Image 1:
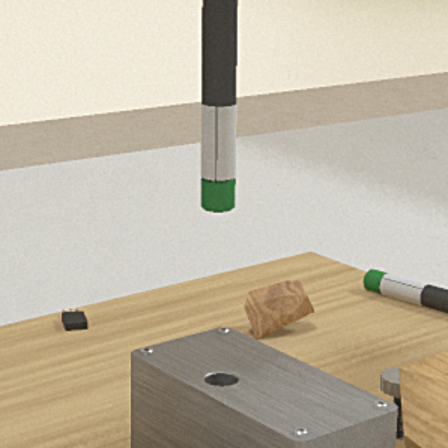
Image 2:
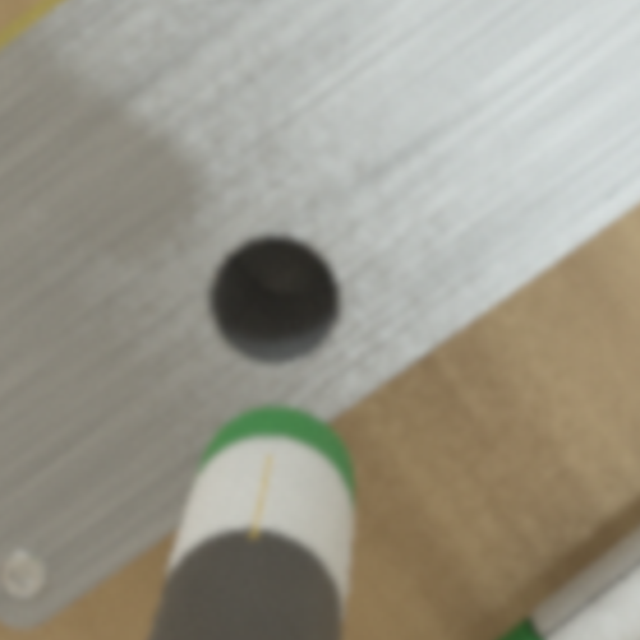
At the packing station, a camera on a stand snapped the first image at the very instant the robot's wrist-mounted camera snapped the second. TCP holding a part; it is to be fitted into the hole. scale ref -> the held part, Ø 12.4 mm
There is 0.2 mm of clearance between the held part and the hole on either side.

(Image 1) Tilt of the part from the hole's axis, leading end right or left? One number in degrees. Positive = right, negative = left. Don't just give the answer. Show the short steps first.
Leading end at [218, 208]
50 mm back along its center line: [219, 71]
If it were straight, that would be at [220, 71]
The difference has a component of 0.9 px left
At about 2.87 px/mm, that's 0.9 / 2.87 = 0.3 mm
Its rear end leans asin(0.3 / 50) = 0° that way
=> 0
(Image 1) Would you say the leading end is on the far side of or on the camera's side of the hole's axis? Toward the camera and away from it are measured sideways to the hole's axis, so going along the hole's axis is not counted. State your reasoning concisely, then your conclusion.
Leading end at [218, 208], hole at [221, 378]
Gap along the axis ≈ 67.2 mm
Pushed straight in, it lands at [215, 382]
Its miss has a component of 3.7 px towards the camera
Scale that way ≈ 1.06 px/mm
Offset = 3.7 / 1.06 = 3.5 mm
=> Camera's side
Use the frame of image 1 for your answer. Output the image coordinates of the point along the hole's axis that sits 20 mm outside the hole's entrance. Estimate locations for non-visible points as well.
[222, 328]
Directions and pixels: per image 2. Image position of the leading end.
[277, 480]
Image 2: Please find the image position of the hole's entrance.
[274, 301]
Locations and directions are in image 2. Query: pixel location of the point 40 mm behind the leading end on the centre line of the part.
[249, 624]
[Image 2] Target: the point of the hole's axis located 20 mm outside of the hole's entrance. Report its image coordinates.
[264, 338]
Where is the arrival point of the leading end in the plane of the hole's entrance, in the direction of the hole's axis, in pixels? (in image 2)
[308, 325]
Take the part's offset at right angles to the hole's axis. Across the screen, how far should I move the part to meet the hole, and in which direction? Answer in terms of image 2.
3.4 mm to the left
